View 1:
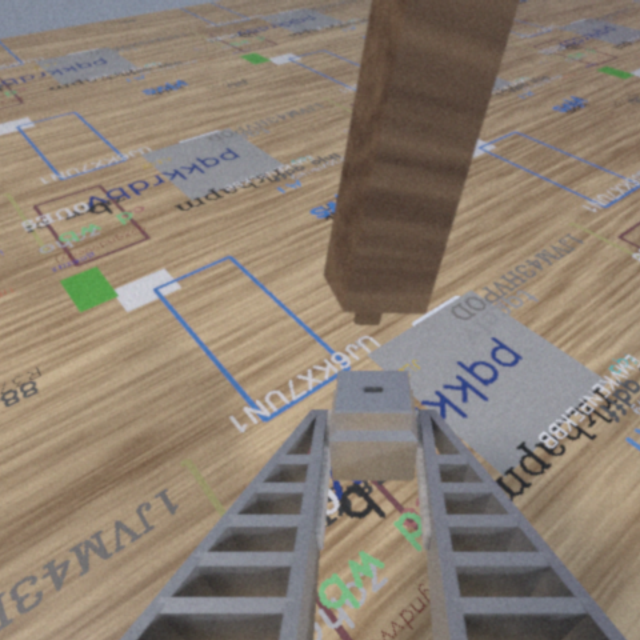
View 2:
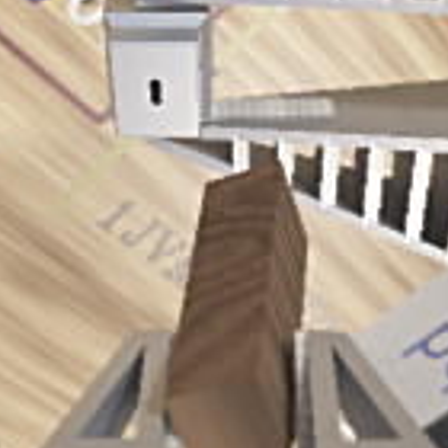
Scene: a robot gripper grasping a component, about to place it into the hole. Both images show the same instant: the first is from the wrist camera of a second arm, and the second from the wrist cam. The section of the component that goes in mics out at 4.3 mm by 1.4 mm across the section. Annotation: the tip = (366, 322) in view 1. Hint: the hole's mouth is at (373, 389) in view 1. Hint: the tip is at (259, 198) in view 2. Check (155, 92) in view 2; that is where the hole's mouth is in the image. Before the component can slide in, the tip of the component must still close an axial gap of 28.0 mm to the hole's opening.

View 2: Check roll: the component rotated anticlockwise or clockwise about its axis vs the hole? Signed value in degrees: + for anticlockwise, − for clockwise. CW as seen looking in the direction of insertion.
+19

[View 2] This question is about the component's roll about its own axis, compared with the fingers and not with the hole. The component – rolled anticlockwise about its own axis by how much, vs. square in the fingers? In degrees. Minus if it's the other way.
+19

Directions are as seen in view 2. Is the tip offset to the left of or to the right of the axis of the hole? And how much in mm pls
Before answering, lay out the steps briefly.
Tip at (259, 198), hole at (155, 92)
Gap along the axis ≈ 28.0 mm
Pushed straight in, it lands at (256, 97)
Its miss has a component of 101.1 px to the right
Scale that way ≈ 6.29 px/mm
Offset = 101.1 / 6.29 = 16.1 mm
Answer: Right, 16.1 mm

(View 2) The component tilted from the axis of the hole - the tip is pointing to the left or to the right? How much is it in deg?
Right, 5°

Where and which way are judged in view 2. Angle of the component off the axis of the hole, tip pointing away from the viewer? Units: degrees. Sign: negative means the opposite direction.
+12
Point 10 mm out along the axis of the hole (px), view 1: (373, 353)
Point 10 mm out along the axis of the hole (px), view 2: (151, 125)
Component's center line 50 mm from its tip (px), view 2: (233, 396)
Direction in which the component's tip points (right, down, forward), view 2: [0.08, -0.49, 0.87]
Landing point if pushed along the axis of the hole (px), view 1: (368, 444)
